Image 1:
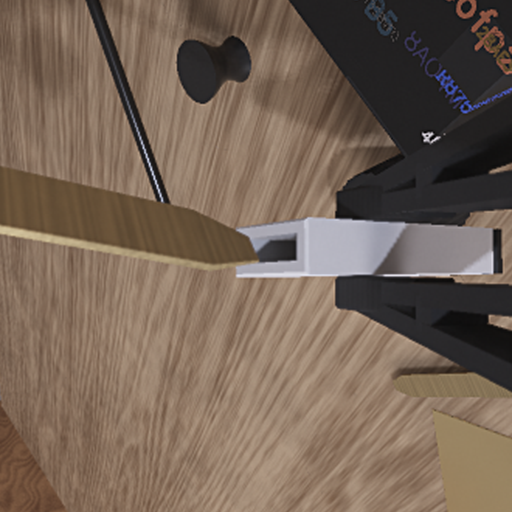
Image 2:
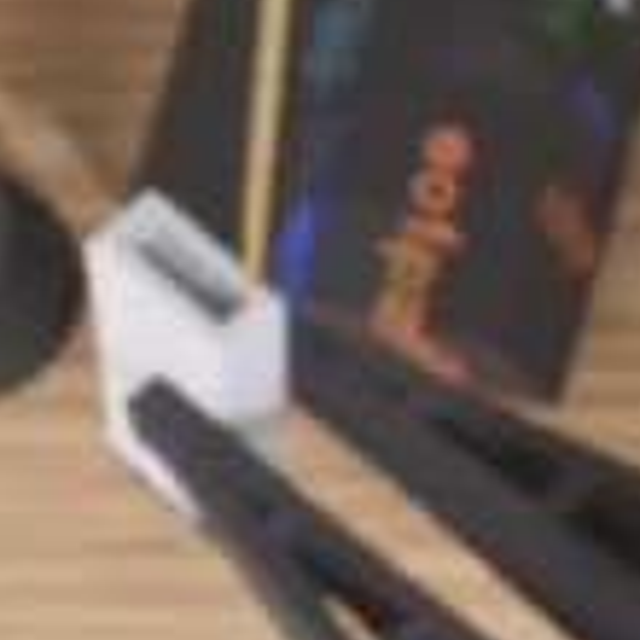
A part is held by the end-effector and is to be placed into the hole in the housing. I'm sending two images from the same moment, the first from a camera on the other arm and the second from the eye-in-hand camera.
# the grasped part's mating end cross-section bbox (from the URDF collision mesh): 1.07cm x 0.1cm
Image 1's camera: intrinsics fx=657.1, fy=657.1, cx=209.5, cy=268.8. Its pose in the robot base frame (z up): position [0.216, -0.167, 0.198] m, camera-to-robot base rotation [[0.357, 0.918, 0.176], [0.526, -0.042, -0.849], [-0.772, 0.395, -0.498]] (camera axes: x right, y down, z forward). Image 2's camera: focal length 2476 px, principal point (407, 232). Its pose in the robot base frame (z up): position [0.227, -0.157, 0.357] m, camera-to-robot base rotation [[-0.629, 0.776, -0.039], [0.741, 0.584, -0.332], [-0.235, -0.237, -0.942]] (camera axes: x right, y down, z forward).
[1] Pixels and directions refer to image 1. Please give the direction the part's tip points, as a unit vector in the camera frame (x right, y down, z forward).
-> [0.86, 0.15, 0.48]

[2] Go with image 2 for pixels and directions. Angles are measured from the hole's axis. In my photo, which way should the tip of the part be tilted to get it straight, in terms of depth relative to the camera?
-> Away from the camera

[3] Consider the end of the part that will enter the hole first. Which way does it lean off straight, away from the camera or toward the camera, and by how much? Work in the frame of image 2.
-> Toward the camera, 9°

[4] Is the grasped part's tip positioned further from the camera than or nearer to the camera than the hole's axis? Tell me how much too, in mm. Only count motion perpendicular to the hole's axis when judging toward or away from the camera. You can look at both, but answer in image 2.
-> nearer, 7 mm

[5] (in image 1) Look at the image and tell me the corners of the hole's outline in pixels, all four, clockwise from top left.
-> (241, 239), (296, 232), (297, 260), (242, 263)

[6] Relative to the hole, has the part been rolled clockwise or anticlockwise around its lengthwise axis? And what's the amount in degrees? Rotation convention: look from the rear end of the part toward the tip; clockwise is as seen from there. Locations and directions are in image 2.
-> clockwise, 47 deg

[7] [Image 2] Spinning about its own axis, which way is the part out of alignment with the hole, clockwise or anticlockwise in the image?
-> It's out clockwise.

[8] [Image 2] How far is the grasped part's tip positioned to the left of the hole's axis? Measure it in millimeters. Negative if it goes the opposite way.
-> -6

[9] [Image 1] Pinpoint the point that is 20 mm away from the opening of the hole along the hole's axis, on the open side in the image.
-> (153, 246)

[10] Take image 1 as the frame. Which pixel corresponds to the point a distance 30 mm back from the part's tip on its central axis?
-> (31, 204)

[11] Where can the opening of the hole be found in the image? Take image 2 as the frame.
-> (185, 270)

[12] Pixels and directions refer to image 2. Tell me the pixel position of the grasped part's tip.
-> (247, 283)

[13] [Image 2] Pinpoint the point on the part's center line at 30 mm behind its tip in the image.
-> (269, 52)

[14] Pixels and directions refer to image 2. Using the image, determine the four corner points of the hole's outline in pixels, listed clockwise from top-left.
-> (119, 239), (150, 214), (252, 301), (221, 328)

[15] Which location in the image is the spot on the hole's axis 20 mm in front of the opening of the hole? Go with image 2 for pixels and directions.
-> (178, 156)

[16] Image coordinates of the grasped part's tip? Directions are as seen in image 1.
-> (253, 249)

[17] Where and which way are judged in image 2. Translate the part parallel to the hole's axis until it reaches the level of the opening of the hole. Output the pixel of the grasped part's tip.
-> (248, 334)

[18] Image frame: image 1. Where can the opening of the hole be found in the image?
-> (267, 249)

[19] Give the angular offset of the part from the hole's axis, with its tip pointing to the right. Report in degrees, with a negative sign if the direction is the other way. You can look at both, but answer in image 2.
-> -4

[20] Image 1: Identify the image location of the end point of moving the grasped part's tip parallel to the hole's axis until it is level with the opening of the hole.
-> (307, 250)

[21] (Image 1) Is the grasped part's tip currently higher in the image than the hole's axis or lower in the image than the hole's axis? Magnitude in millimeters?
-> 0 mm

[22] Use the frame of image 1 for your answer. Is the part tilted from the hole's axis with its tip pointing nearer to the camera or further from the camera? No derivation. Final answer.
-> nearer

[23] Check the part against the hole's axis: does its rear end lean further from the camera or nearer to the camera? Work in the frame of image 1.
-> further

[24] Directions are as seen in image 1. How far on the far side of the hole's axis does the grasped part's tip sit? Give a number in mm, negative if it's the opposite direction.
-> -9
